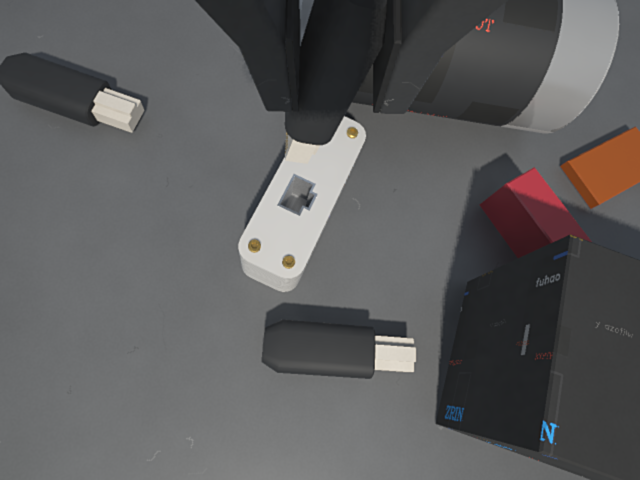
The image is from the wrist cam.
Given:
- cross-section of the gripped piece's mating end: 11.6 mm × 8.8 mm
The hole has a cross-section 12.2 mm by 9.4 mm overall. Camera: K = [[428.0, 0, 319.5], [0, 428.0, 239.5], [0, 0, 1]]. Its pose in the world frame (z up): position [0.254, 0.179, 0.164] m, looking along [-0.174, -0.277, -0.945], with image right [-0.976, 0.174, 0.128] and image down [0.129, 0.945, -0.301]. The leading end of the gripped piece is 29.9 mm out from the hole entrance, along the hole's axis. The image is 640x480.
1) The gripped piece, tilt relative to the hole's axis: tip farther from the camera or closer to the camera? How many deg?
3 deg closer

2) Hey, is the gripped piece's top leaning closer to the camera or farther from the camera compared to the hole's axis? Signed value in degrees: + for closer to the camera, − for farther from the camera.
-3

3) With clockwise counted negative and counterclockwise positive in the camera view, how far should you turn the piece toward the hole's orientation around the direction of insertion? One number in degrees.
-23°

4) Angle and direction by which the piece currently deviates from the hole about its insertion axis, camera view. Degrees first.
23° counterclockwise
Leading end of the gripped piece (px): (296, 145)

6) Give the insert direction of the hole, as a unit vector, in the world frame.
[0.00, 0.00, -1.00]

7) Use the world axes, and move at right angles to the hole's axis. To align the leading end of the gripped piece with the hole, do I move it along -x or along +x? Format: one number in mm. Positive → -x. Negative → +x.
+1.9

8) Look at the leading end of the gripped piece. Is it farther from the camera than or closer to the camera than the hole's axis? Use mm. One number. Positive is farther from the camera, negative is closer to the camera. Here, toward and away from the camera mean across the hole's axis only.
+2.0

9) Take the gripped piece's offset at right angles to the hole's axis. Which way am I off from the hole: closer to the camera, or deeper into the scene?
Deeper into the scene.

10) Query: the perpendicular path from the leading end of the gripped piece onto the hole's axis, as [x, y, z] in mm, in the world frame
[-1.9, 2.8, 0.0]

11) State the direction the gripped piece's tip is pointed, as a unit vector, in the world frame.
[0.14, 0.01, -0.99]
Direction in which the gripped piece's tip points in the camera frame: [-0.27, 0.32, 0.91]

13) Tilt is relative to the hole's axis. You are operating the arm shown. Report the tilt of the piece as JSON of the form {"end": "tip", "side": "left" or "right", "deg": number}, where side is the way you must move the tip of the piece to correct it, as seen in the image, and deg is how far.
{"end": "tip", "side": "right", "deg": 8}

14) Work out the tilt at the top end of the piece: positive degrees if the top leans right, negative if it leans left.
+8°
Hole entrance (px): (296, 194)

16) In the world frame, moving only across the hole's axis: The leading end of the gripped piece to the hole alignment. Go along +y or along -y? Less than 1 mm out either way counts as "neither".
+y
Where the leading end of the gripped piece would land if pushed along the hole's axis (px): (290, 188)

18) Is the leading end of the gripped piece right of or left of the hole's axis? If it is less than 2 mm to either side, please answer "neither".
Left
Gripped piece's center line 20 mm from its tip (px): (314, 102)
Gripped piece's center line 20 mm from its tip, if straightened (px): (302, 103)
